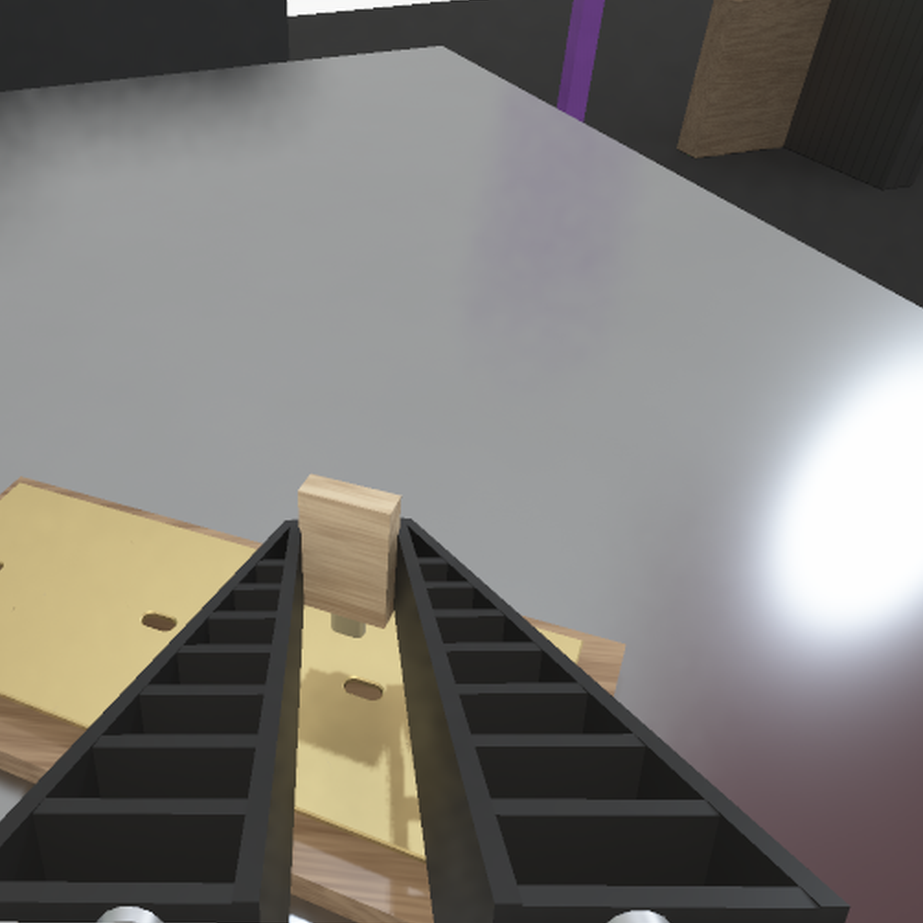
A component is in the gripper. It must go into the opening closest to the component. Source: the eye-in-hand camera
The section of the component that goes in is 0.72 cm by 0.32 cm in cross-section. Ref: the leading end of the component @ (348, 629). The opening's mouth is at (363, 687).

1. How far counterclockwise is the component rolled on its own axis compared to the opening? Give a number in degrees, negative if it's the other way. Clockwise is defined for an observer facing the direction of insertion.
0
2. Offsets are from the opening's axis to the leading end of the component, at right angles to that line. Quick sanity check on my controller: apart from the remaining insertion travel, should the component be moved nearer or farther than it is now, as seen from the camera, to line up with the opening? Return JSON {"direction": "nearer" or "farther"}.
{"direction": "nearer"}
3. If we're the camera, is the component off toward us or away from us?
away from us
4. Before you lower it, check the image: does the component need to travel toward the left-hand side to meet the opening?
No
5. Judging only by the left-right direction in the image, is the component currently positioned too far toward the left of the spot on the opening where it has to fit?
Yes
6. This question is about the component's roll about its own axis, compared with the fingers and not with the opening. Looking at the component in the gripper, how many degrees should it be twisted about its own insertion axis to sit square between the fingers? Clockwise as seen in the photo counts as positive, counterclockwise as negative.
-23°
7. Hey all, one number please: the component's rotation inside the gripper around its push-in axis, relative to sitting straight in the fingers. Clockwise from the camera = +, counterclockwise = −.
23°
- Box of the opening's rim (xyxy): [343, 677, 382, 699]
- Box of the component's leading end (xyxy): [331, 621, 365, 638]
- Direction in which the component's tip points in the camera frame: [0.04, 0.73, 0.68]
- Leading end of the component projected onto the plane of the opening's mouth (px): (348, 664)
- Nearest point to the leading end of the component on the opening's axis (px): (363, 653)
